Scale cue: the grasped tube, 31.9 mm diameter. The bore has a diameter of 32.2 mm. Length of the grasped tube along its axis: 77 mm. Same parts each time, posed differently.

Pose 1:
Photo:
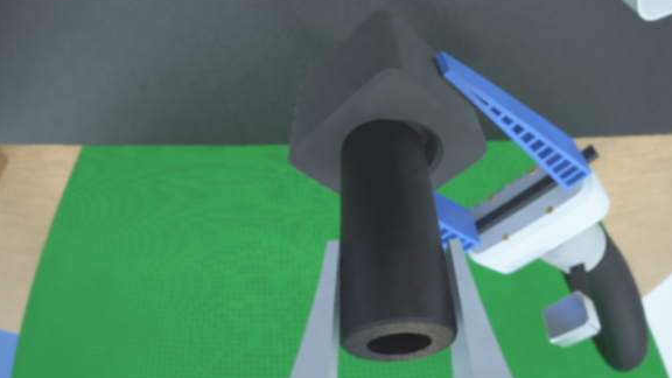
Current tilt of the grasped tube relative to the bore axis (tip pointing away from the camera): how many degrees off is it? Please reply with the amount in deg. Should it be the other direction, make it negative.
0

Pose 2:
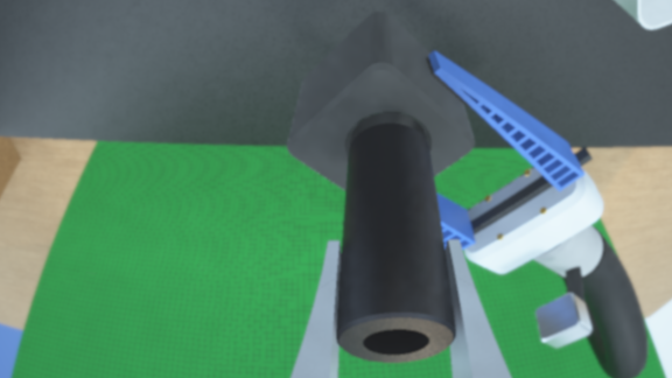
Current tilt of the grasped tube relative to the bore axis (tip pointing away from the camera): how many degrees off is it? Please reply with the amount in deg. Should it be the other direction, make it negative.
+1
